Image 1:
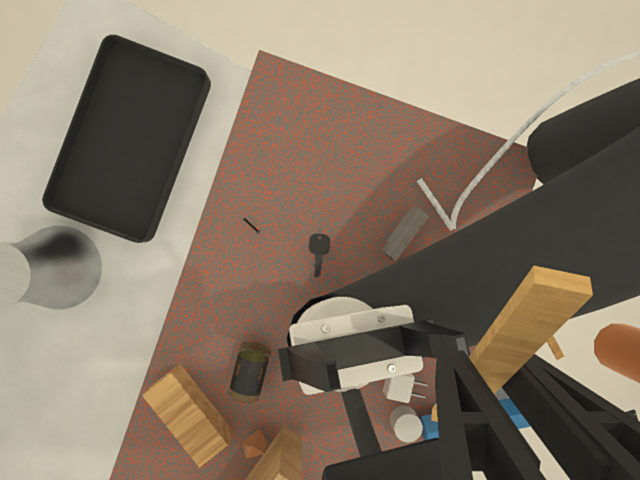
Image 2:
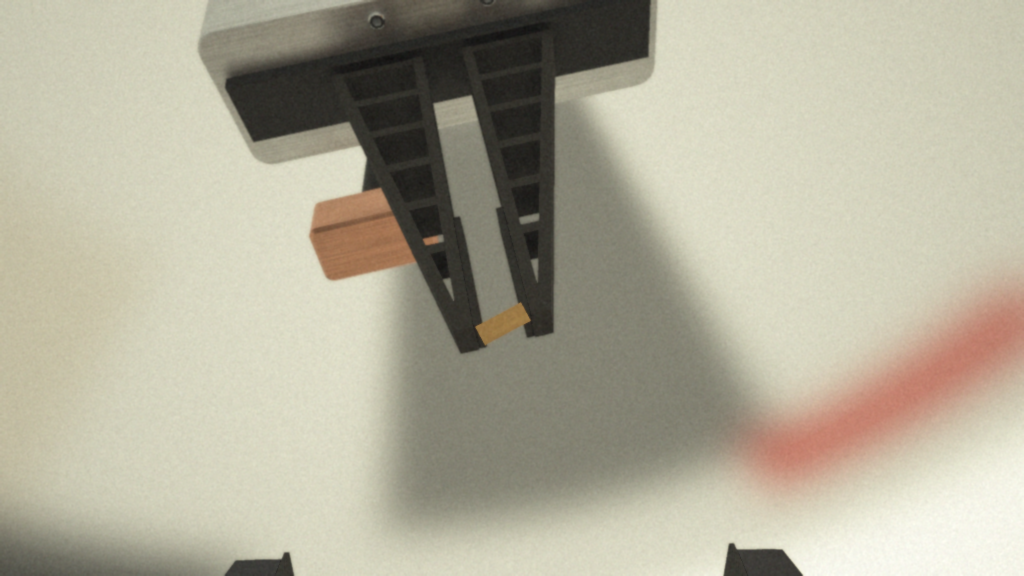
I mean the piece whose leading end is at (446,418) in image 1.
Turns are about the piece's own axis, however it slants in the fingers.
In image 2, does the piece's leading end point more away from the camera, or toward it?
Toward
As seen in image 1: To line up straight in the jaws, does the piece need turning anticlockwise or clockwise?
Anticlockwise
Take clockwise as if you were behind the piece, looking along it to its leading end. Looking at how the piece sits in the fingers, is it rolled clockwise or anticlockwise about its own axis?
Clockwise
